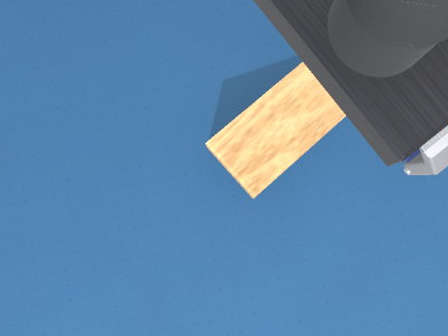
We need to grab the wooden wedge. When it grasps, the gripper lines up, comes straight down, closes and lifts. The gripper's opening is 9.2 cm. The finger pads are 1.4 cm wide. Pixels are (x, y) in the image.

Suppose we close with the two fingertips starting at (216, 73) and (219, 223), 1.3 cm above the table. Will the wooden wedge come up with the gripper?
No
